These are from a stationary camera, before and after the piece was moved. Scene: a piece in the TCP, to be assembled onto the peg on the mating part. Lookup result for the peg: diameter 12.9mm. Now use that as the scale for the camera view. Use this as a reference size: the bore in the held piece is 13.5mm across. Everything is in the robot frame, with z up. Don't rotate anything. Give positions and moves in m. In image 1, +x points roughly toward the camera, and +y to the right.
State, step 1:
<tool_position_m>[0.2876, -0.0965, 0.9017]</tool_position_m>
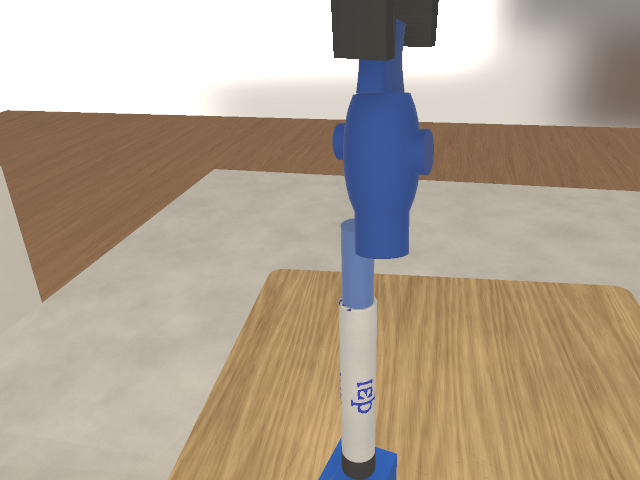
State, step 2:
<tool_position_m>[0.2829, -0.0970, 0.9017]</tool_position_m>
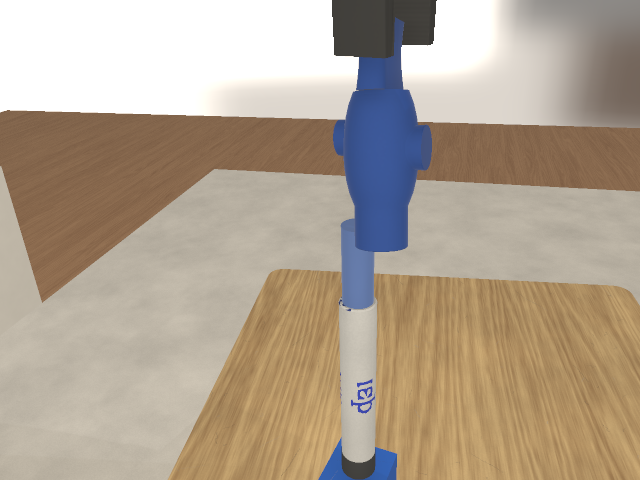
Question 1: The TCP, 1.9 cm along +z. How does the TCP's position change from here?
[0.0000, 0.0000, 0.0190]
